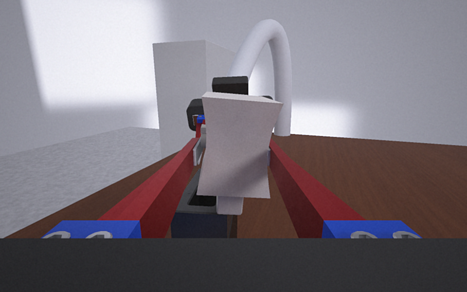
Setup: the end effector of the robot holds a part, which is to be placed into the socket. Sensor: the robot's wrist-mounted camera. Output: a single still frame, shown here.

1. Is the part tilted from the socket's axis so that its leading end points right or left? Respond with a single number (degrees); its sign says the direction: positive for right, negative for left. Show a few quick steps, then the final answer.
Leading end at (228, 202)
50 mm back along its center line: (234, 133)
If it were straight, that would be at (227, 132)
The difference has a component of 6.6 px right
At about 1.55 px/mm, that's 6.6 / 1.55 = 4.3 mm
Its top leans asin(4.3 / 50) = 5° that way, so its leading end points left
Answer: -5
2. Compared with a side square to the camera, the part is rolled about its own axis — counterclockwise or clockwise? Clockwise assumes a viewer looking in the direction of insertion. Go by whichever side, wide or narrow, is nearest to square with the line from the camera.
Counterclockwise
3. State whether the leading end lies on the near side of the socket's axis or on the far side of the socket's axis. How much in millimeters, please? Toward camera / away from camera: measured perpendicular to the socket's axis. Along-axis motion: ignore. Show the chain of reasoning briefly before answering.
Leading end at (228, 202), socket at (205, 194)
Gap along the axis ≈ 1.4 mm
Pushed straight in, it lands at (228, 204)
Its miss has a component of 11.3 px to the near side
Scale that way ≈ 0.68 px/mm
Offset = 11.3 / 0.68 = 16.6 mm
Answer: Near side, 16.6 mm
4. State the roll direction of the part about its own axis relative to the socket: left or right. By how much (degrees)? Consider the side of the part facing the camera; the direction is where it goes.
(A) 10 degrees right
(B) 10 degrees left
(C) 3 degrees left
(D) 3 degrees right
A
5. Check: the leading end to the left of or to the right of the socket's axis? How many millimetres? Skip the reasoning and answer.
Right, 16.2 mm
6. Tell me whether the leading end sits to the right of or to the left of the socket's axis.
Right
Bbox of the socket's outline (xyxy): [187, 184, 221, 206]
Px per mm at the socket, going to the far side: 0.6
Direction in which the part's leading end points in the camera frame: [-0.09, 0.97, 0.25]
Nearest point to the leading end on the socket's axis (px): (205, 192)
